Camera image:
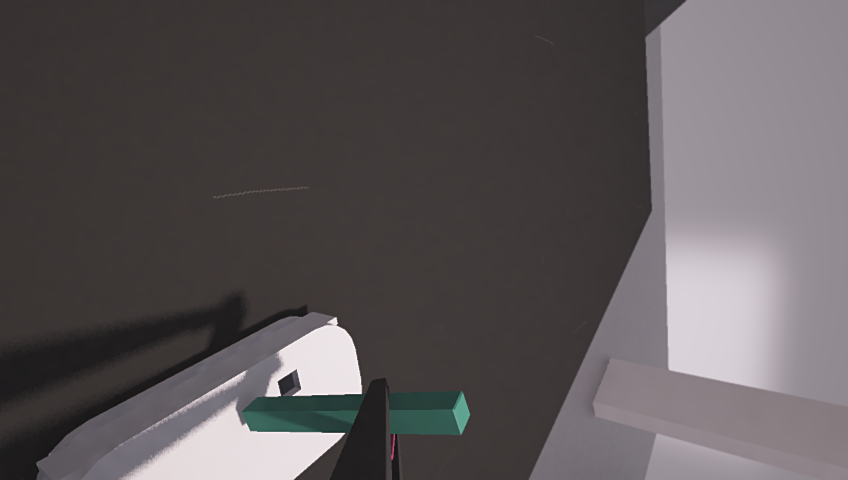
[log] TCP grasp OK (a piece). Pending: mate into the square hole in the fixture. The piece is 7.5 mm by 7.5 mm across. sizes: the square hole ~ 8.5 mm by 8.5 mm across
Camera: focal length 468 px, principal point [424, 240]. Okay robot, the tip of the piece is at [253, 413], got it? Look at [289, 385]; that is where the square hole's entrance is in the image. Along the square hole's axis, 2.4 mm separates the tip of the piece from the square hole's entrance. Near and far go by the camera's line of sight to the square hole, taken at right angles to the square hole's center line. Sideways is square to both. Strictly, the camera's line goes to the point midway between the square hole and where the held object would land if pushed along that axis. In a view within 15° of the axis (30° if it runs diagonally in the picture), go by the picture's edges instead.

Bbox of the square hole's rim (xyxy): [277, 368, 301, 402]
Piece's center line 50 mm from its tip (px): [383, 412]
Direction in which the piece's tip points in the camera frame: [-0.88, 0.17, 0.44]
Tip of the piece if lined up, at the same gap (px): [294, 387]
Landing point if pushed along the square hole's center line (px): [248, 411]
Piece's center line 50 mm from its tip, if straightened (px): [367, 468]

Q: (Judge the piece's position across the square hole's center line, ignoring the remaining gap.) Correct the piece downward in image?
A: No

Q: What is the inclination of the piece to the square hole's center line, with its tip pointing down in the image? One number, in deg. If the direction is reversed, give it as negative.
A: 16.4

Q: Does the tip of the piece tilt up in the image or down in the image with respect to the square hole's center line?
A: Down

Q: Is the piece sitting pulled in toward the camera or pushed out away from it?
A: Pulled in toward the camera, 11.1 mm.

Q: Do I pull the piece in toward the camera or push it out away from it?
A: Push it out away from the camera, 11.1 mm.

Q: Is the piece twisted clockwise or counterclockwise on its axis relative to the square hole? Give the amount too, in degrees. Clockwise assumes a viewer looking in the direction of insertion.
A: Counterclockwise, 3.1°
